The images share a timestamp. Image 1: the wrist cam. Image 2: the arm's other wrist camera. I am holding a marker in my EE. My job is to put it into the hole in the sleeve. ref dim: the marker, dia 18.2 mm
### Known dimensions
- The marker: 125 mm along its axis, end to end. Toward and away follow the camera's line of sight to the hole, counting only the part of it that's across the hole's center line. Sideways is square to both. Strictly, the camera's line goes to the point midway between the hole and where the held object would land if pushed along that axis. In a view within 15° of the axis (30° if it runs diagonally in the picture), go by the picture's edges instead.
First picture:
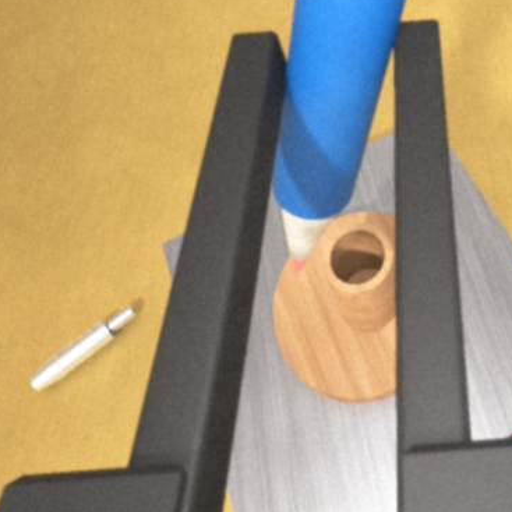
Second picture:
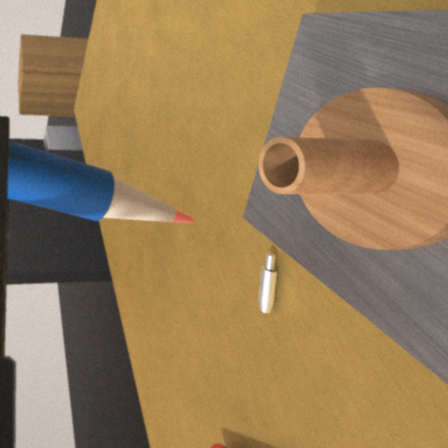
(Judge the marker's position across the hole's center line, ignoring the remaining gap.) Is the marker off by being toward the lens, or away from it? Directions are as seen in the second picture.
Toward the lens, 2.8 mm.
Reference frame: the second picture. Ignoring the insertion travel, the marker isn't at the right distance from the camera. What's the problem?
It's too close to the camera.
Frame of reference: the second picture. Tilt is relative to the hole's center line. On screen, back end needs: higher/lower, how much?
Lower, 14°
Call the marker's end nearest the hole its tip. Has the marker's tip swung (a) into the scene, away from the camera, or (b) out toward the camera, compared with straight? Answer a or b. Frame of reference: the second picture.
a
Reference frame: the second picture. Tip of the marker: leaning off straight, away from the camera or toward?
Away
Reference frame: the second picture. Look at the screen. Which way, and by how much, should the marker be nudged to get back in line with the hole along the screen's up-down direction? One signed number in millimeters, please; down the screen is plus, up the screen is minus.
-22.0 mm
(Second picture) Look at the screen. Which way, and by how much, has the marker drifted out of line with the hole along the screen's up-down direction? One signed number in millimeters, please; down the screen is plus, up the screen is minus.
+22.0 mm
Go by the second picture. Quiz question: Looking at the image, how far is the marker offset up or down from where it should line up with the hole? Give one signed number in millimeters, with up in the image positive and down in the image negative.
-22.0 mm
